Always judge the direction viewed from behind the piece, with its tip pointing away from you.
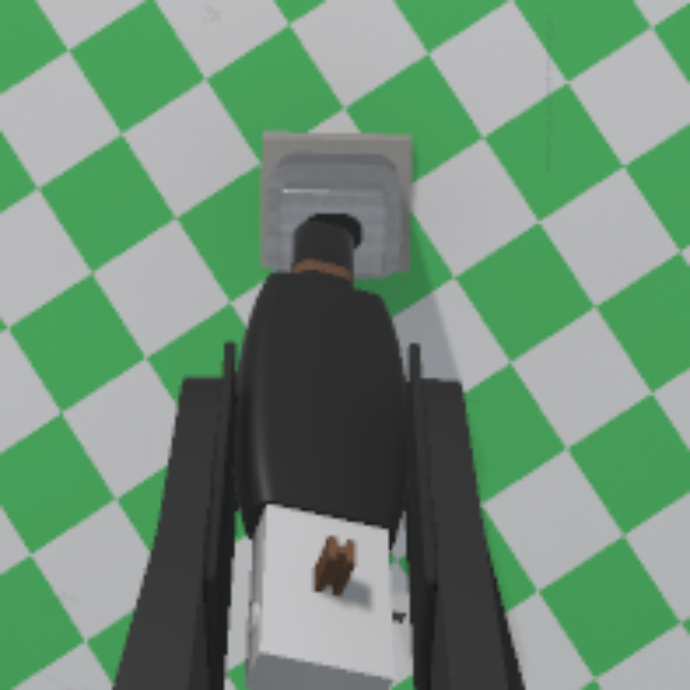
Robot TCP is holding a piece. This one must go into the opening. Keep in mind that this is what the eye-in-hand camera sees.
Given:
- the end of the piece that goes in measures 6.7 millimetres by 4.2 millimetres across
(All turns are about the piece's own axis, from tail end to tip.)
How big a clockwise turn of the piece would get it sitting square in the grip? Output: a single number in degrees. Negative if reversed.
-16
